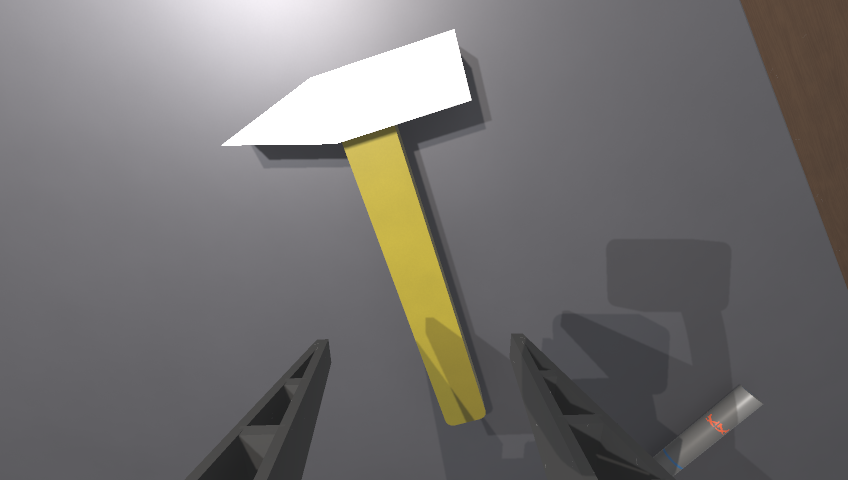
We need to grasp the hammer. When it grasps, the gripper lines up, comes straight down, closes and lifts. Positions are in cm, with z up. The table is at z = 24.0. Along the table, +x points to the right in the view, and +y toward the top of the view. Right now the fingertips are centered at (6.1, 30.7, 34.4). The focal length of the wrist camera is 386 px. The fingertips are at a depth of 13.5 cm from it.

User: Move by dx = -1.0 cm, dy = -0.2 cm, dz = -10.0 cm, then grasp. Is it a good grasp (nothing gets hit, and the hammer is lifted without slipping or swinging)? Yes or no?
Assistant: No

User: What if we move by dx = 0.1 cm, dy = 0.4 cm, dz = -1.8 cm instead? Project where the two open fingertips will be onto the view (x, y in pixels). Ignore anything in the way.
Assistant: (341, 313) and (503, 309)

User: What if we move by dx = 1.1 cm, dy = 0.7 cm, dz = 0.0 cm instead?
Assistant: (359, 334) and (542, 328)

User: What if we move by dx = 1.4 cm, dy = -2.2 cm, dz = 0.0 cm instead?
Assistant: (371, 399) and (541, 393)

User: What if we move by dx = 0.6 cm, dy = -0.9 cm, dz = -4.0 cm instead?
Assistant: (362, 311) and (500, 307)

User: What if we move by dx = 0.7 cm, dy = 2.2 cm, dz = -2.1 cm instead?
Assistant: (355, 268) and (521, 264)

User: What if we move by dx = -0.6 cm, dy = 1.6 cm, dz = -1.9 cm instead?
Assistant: (321, 284) and (487, 280)

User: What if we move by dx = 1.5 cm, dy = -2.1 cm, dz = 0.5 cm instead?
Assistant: (375, 408) and (551, 402)
